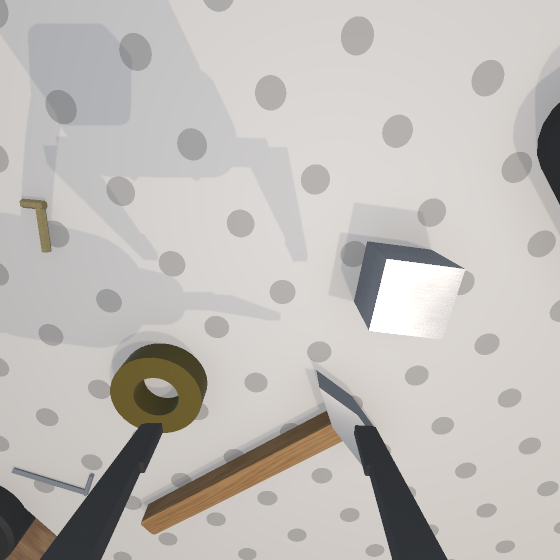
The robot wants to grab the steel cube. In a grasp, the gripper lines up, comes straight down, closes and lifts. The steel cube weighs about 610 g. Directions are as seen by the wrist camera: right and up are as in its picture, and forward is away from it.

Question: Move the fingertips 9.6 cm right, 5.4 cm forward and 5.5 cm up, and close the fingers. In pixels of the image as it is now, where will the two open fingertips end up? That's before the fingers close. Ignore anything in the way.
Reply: (352, 297) and (492, 298)

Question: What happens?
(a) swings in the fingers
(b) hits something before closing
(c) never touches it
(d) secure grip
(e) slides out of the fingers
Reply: d

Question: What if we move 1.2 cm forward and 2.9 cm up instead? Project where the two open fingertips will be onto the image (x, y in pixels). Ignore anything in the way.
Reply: (171, 355) and (348, 357)

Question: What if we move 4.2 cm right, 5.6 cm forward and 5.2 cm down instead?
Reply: (263, 471) and (401, 473)
